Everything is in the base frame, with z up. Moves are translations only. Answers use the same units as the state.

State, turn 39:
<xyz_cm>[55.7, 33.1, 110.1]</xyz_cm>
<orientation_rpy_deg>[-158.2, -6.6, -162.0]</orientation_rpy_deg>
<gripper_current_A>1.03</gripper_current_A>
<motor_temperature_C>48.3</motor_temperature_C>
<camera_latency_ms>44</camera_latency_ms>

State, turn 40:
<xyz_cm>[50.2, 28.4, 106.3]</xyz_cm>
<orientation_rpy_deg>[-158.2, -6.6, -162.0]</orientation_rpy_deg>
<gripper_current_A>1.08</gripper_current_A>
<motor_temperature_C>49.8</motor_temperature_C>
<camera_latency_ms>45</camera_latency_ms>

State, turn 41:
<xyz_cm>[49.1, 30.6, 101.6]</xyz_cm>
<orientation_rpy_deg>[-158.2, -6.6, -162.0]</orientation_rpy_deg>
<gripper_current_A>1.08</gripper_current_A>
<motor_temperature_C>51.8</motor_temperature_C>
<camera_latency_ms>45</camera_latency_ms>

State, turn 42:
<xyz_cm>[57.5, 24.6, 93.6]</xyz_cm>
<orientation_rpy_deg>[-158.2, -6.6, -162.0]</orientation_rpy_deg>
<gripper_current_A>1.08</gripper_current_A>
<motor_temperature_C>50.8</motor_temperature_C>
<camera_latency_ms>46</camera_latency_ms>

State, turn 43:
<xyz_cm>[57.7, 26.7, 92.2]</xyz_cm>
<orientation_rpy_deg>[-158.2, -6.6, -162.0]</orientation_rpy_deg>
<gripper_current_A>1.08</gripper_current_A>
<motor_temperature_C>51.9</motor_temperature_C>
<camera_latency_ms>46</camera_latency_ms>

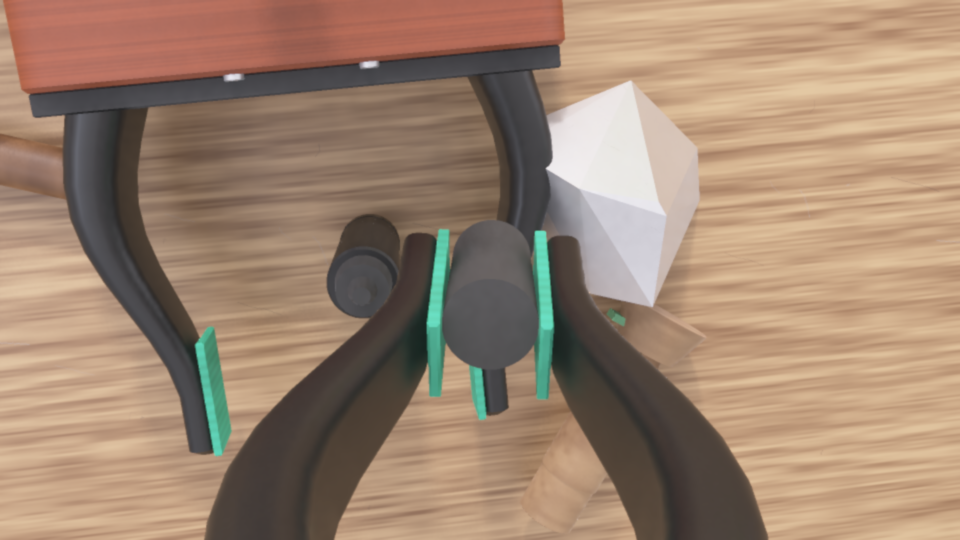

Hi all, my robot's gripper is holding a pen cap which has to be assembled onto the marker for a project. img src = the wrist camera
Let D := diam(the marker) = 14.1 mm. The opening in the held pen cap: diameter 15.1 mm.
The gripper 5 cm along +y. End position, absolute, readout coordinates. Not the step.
[57.7, 31.7, 92.2]
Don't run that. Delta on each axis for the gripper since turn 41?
[8.6, -3.9, -9.4]
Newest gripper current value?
1.08 A
